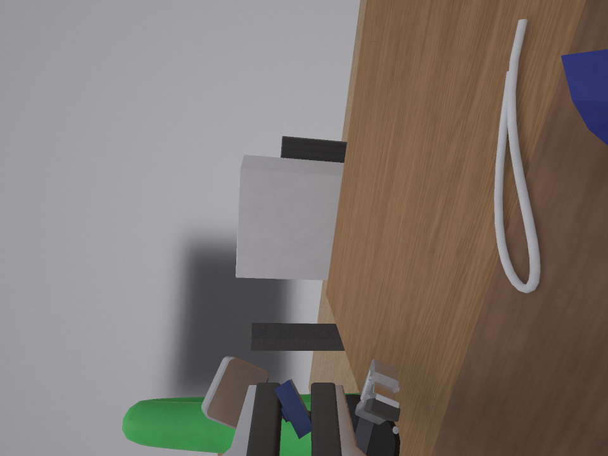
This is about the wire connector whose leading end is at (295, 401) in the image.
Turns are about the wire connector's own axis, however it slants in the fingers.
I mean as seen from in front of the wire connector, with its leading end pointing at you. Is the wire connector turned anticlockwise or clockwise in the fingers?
Clockwise
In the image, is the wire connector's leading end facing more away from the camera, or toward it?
Away
